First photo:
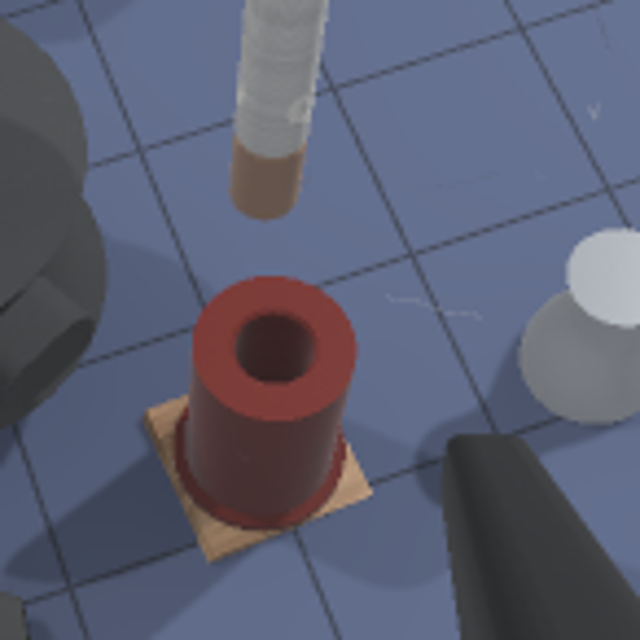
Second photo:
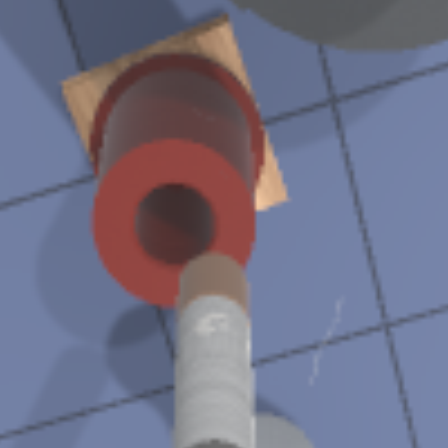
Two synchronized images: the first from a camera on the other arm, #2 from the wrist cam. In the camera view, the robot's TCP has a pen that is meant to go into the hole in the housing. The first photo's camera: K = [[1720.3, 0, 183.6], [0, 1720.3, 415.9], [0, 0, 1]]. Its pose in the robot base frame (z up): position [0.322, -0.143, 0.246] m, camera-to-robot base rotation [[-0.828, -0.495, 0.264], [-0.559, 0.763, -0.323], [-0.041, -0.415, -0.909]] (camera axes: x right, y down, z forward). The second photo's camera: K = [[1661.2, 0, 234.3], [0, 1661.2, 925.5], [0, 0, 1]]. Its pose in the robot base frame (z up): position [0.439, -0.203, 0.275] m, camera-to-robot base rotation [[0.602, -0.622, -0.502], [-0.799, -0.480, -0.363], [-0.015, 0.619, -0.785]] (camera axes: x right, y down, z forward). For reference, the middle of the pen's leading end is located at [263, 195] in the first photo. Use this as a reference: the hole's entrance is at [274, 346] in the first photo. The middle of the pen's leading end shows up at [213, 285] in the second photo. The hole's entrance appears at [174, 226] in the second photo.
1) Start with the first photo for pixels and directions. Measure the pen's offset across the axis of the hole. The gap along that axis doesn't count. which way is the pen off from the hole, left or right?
left
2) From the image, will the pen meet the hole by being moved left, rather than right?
No
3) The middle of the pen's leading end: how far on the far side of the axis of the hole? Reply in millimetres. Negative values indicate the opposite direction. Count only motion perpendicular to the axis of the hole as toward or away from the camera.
5
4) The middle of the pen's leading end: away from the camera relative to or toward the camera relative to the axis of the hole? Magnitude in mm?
Away, 5 mm
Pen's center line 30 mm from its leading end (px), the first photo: [281, 39]
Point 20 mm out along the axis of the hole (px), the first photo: [285, 271]
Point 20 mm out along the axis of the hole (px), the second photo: [171, 281]
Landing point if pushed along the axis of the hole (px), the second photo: [213, 202]
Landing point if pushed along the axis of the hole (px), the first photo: [249, 313]
